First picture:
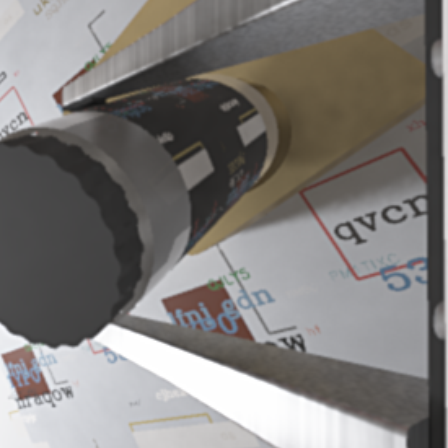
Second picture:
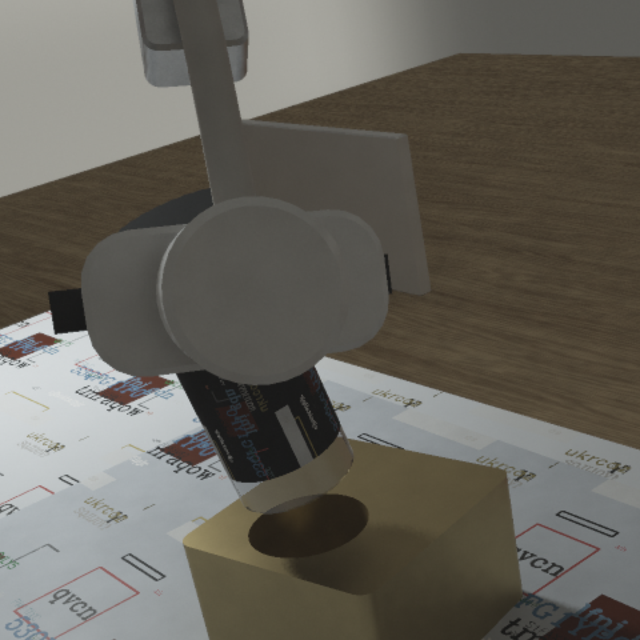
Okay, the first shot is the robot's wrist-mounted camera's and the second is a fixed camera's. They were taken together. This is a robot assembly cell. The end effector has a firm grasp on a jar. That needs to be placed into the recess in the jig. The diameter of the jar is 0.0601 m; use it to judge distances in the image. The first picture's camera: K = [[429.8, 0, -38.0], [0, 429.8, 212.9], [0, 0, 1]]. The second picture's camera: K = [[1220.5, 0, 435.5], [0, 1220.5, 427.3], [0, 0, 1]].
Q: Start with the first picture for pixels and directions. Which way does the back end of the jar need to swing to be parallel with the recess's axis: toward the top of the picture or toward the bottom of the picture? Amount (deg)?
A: 12° up

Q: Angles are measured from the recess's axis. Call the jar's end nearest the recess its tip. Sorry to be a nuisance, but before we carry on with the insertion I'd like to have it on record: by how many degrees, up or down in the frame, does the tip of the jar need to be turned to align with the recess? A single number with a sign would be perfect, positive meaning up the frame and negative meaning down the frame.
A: -12°
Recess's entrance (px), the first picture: (218, 139)
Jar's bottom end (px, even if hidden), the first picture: (202, 139)
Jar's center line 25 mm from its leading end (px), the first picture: (183, 150)
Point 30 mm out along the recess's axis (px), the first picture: (198, 139)
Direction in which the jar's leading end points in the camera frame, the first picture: [0.70, -0.32, 0.64]
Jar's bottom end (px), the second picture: (298, 479)
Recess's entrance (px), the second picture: (308, 524)
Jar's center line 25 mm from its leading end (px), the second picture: (278, 437)
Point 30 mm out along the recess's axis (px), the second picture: (297, 472)
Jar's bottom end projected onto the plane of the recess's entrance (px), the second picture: (308, 525)
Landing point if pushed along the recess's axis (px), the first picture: (219, 139)
